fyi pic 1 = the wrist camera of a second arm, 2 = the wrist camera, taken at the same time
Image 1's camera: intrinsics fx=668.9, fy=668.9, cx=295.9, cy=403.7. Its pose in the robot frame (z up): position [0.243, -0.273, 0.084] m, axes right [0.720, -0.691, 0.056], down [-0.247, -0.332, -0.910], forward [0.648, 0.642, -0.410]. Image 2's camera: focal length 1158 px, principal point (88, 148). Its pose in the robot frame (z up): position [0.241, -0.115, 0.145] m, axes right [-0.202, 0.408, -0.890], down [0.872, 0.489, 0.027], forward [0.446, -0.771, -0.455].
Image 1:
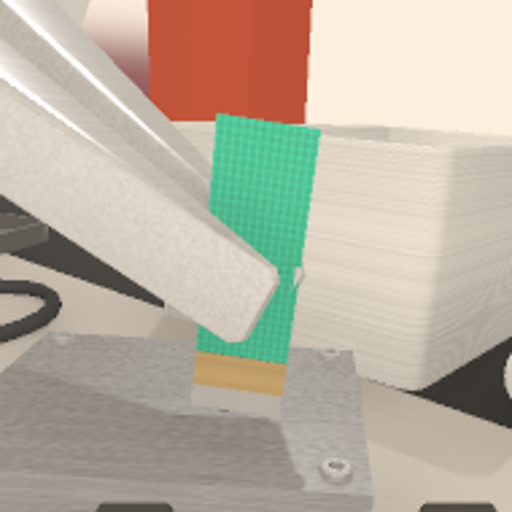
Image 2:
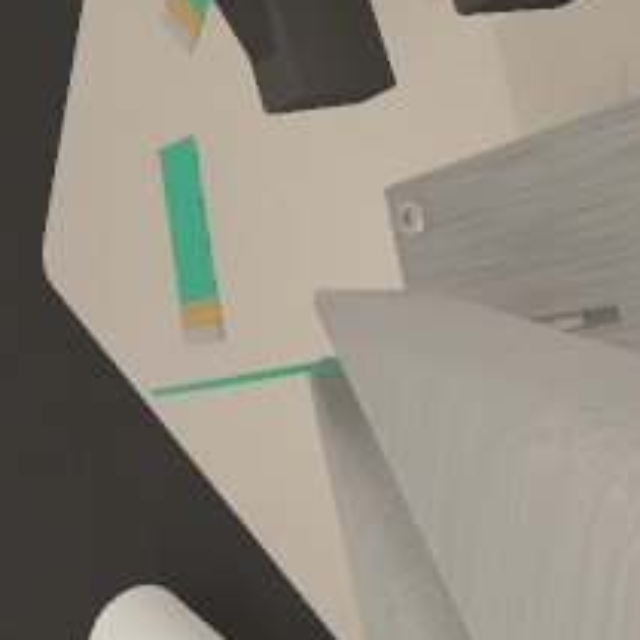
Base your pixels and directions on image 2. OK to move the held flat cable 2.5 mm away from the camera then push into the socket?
Not yet. That move goes the wrong way. Tilt the held flat cable's back end 5° towards the camera, pivoting on its tip. Move the held flat cable 2.5 mm towards the camera. Then slide it straight in.

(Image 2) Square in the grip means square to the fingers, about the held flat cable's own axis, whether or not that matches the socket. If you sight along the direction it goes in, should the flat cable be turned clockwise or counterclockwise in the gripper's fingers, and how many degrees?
Clockwise, 27 degrees

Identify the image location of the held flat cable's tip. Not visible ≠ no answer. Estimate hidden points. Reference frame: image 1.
(235, 409)

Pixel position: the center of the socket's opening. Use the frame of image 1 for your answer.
(221, 418)

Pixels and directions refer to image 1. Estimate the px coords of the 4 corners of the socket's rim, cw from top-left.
(176, 413), (267, 418), (266, 423), (174, 417)

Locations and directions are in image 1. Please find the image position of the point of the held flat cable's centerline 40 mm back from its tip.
(263, 174)

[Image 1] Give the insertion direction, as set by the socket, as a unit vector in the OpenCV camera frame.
[-0.06, 0.91, 0.41]

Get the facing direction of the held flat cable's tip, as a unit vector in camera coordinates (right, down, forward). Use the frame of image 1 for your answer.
[-0.14, 0.91, 0.38]

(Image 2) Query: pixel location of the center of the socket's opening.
(561, 323)

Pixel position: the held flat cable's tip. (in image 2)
(534, 328)

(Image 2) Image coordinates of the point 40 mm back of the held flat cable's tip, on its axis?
(247, 377)

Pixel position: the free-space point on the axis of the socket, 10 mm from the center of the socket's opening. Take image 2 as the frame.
(500, 331)

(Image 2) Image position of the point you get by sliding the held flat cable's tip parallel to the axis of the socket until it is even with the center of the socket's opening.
(545, 326)

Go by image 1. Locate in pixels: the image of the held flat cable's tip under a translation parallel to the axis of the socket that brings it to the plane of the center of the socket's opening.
(235, 418)

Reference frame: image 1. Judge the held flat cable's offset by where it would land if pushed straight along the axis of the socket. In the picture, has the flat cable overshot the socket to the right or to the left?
It has overshot to the right.
